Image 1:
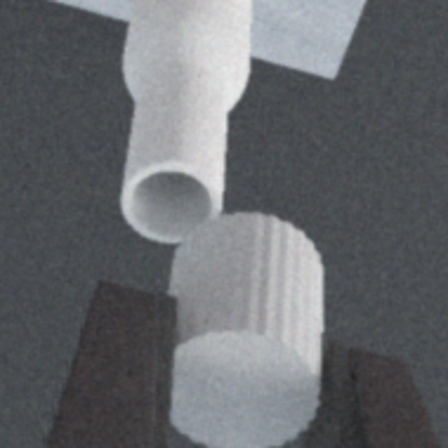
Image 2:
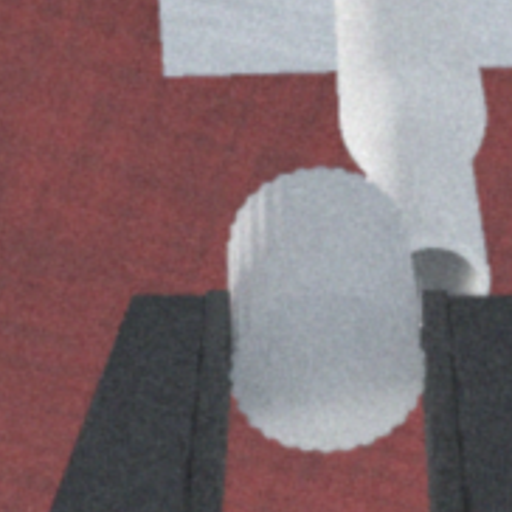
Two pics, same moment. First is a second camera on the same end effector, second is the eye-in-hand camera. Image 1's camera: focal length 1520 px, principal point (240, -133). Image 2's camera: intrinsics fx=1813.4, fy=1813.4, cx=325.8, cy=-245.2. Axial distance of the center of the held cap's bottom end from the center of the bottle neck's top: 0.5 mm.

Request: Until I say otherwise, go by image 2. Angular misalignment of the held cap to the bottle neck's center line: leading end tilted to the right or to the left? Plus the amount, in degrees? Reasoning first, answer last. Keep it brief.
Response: Leading end at (319, 242)
10 mm back along its center line: (323, 310)
If it were straight, that would be at (320, 313)
The difference has a component of 3.1 px to the right
At about 11.03 px/mm, that's 3.1 / 11.03 = 0.3 mm
Its tail end leans asin(0.3 / 10) = 2° that way, so its leading end points to the left
Answer: Left, 2°
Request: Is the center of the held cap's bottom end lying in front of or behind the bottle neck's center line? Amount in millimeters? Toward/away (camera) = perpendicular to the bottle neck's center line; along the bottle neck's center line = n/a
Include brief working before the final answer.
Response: Image 2: leading end at (319, 242), bottle neck at (431, 285)
Image 1: leading end at (247, 271), bottle neck at (171, 204)
Let g be the gap along the axis, d the offset away from image 2's camera, and s the offset to the right in image 2
s ≈ -10.6 mm
In image 2 it looks -5.0 mm out along the axis: 0.64 g + 0.77 d + 0.03 s = -5.0
In image 1 it looks 6.6 mm out along the axis: 0.62 g - 0.78 d - 0.12 s = 6.6
Solving: g = 0.5 mm, d = -6.5 mm
Answer: In front, 6.5 mm
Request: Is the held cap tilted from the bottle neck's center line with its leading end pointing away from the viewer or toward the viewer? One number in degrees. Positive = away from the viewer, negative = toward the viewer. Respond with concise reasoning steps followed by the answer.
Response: If it were straight, the held cap would be seen about 38° from end-on
It's seen about 36° from end-on
Its tail end leans 38 - 36 = 2° toward the viewer, so its leading end points away from the viewer
Answer: 2
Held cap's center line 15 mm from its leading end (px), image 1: (239, 368)
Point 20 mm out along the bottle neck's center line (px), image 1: (157, 329)
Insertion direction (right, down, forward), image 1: [0.03, -0.43, 0.90]
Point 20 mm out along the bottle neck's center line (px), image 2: (448, 437)
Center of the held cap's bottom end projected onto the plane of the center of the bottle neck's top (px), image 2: (319, 239)
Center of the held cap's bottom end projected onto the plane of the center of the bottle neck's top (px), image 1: (247, 268)
